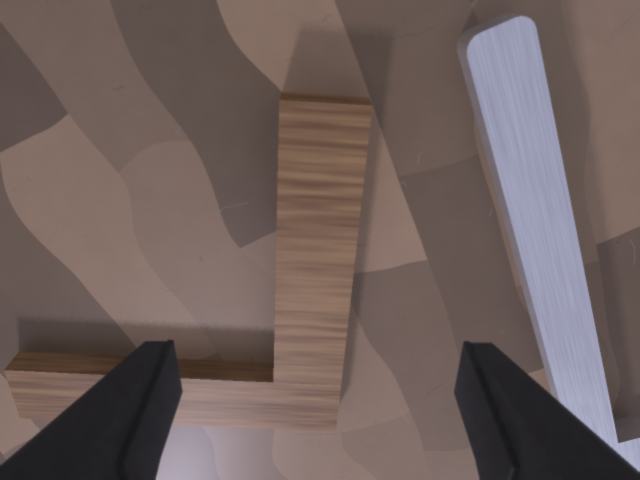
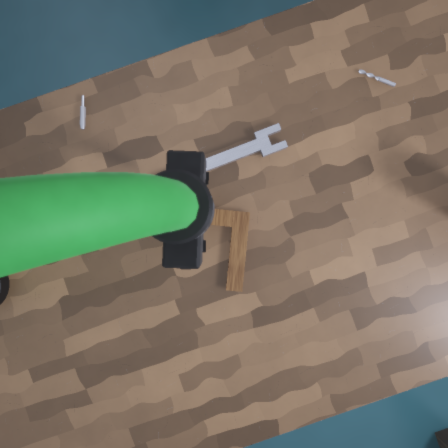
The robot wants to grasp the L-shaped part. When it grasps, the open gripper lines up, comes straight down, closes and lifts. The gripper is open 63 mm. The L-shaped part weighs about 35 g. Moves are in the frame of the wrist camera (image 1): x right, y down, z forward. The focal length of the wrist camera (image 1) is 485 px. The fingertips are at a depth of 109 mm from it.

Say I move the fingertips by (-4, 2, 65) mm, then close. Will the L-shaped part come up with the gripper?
Yes.

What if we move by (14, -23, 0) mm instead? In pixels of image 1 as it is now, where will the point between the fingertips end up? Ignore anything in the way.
(380, 262)
